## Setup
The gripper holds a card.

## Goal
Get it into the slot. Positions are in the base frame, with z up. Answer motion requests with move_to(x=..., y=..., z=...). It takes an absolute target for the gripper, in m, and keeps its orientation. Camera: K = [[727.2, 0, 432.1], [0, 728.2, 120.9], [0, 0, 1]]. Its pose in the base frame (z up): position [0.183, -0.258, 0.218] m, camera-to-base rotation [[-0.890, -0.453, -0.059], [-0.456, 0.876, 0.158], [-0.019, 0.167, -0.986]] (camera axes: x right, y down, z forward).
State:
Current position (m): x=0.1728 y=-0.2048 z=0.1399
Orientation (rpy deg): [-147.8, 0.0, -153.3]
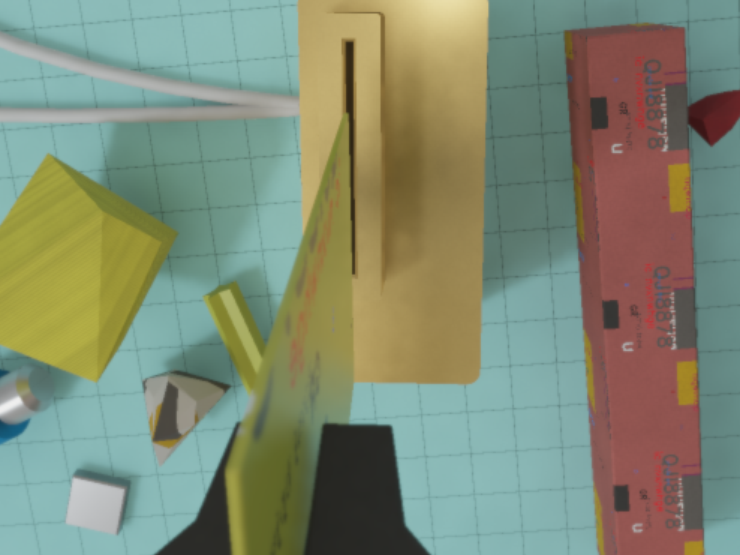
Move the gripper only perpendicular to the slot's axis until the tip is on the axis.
move_to(x=0.1808, y=-0.2117, z=0.1399)
